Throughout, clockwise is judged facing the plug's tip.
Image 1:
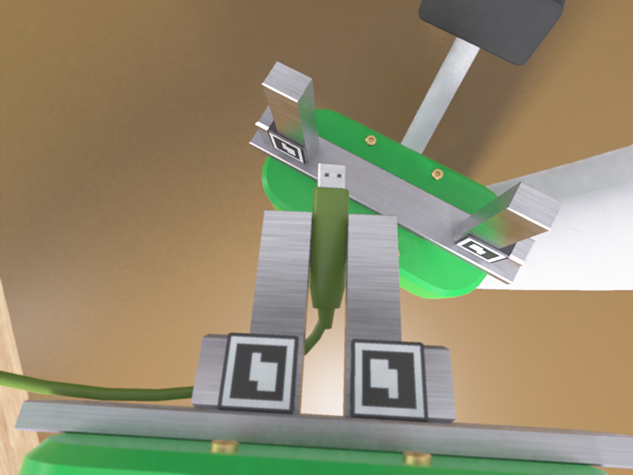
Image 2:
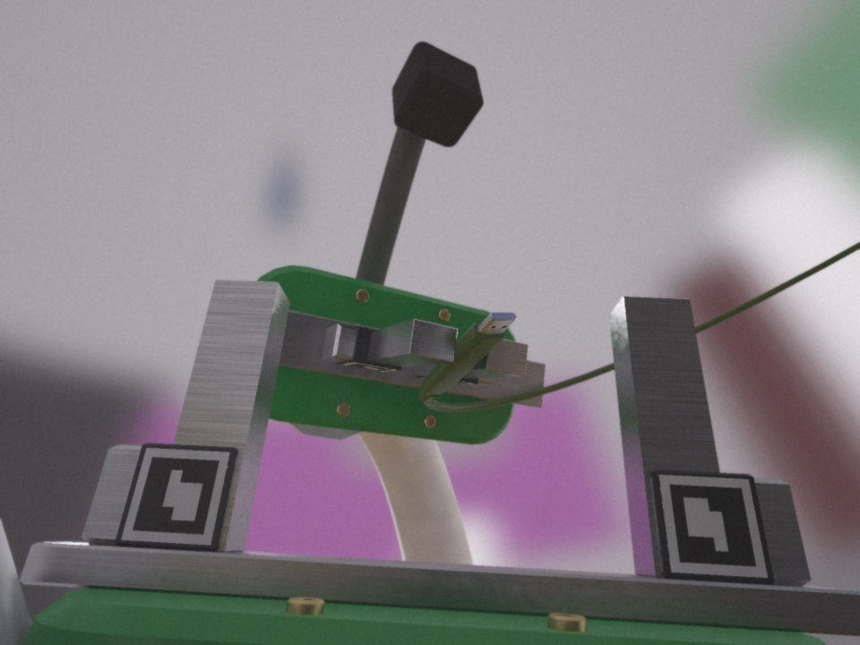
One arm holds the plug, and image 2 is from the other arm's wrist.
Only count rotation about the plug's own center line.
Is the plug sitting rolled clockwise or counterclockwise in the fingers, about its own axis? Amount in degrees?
Counterclockwise, 14.8 deg

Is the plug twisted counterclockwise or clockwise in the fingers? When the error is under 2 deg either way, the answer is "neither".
Counterclockwise
